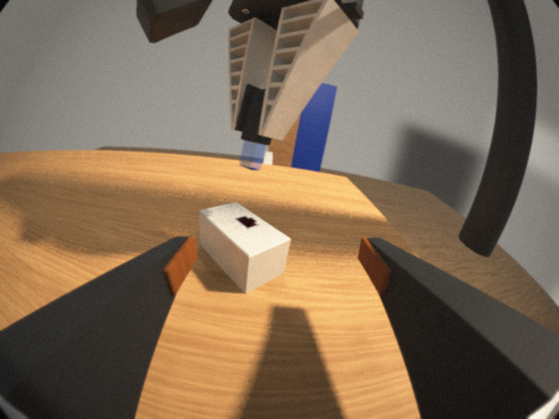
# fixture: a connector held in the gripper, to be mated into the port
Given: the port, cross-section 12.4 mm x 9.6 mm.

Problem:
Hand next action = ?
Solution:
Tilt the connector's tail end 6° left and 7° toward the camera, pivoting on its tip. Move the connector 0.17 cm right and 0.50 cm toward the camera. Then guide it straight in.
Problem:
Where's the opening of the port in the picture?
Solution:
[246, 221]
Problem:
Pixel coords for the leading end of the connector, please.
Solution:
[249, 168]
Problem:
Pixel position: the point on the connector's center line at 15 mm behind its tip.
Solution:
[255, 142]
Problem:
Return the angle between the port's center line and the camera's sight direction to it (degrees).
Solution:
60°
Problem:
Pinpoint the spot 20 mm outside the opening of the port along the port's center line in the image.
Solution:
[249, 191]
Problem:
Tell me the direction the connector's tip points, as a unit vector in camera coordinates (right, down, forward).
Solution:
[-0.24, 0.93, 0.29]
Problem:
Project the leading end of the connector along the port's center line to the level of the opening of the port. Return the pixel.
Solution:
[244, 217]
